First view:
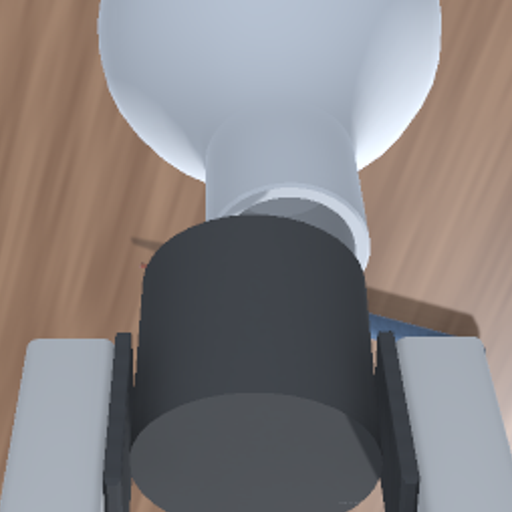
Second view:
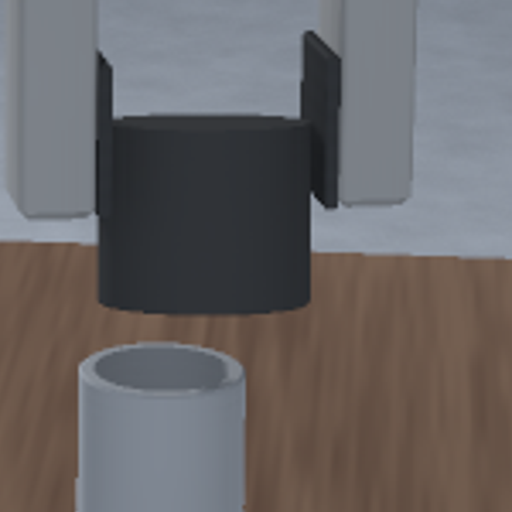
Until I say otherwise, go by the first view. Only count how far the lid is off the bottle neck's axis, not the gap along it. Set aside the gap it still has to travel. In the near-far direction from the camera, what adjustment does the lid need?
Move it farther from the camera.
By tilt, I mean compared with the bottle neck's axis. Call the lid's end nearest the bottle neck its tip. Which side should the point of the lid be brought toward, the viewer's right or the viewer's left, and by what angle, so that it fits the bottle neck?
The viewer's left, 2.0°
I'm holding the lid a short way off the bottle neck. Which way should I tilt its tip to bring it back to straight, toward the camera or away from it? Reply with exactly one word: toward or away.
away
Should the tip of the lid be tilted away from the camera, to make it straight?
Yes
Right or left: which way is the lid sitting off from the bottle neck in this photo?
left
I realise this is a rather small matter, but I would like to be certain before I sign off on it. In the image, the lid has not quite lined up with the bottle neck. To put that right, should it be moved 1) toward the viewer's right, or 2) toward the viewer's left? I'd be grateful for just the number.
1
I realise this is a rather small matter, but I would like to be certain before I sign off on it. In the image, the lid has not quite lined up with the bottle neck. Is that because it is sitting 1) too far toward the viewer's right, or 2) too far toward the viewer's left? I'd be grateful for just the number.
2
